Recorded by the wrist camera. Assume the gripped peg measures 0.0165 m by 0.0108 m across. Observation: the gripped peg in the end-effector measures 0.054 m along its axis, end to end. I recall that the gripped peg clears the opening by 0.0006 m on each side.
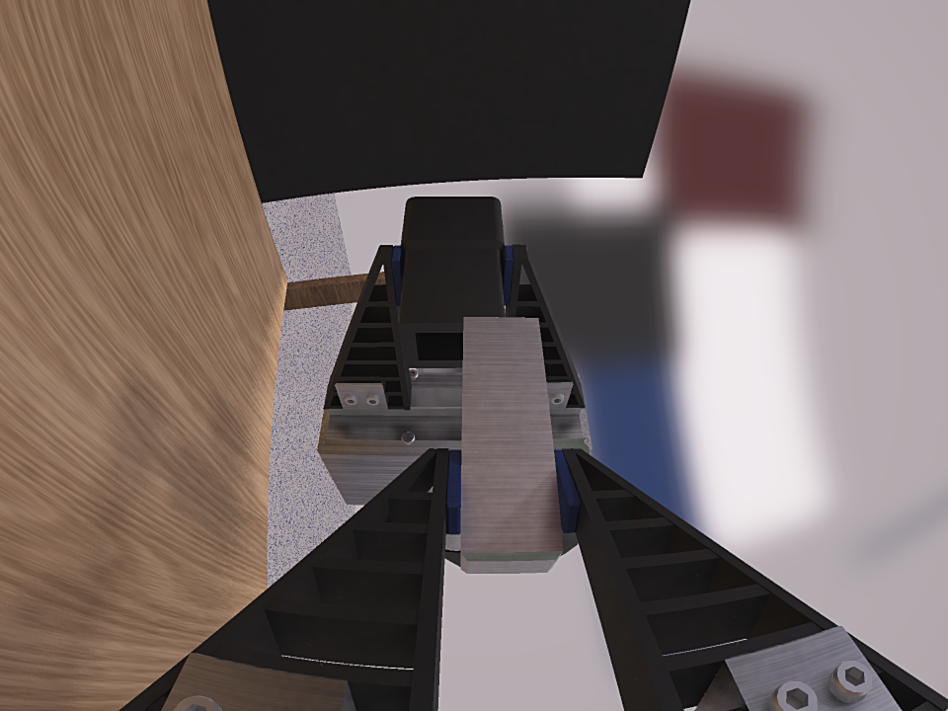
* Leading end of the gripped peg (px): [499, 330]
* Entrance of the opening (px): [452, 347]
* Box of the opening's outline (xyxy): [415, 332, 489, 360]
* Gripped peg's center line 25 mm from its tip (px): [504, 423]
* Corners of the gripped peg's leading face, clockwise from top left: [468, 316], [532, 317], [528, 342], [468, 341]
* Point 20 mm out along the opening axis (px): [452, 419]
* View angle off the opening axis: 55°
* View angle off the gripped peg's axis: 47°
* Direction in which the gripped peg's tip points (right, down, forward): [0.00, -0.77, 0.64]
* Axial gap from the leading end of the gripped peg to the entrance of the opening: 0.0029 m
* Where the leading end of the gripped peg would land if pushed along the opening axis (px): [498, 320]

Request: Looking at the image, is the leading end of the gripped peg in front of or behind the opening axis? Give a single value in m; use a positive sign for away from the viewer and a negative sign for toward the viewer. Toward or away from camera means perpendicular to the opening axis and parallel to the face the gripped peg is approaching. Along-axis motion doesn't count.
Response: -0.0104

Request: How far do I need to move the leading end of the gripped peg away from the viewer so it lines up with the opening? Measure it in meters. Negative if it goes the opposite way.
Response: 0.0104

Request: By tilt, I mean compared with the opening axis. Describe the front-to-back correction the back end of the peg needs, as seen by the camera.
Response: Leaning away from the camera

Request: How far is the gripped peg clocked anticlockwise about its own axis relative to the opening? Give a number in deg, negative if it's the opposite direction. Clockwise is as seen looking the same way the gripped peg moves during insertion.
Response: 0

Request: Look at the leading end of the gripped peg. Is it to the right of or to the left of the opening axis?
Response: Right

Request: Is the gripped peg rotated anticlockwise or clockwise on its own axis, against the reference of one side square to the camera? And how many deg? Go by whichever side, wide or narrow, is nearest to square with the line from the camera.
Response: 6° clockwise

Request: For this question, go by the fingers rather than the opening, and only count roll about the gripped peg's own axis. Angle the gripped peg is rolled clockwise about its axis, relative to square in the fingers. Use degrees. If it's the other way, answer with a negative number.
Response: 0

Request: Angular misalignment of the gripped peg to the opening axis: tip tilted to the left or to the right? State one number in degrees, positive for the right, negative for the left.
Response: 1
